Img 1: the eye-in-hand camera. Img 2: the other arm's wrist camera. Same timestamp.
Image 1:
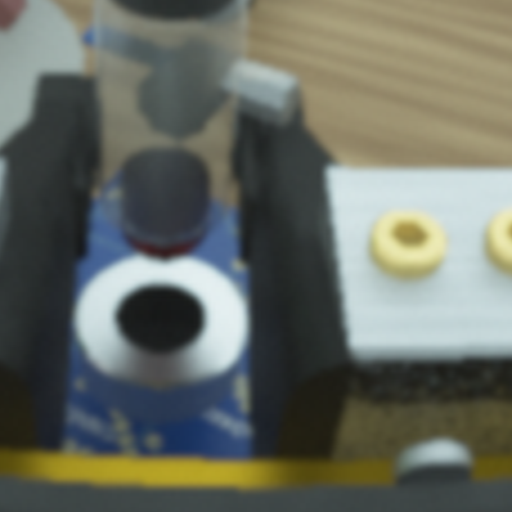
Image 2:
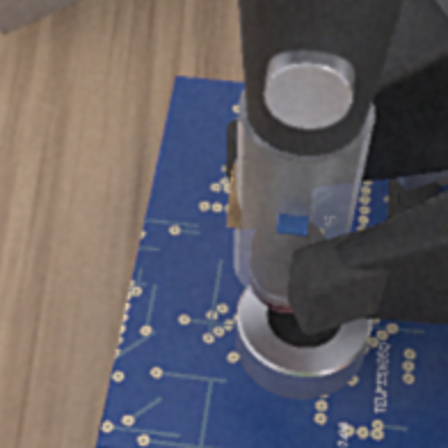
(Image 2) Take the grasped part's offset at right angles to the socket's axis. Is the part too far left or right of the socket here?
left
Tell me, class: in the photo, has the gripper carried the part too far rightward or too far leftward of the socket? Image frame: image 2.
It has carried it too far leftward.
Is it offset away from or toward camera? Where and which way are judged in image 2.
Toward
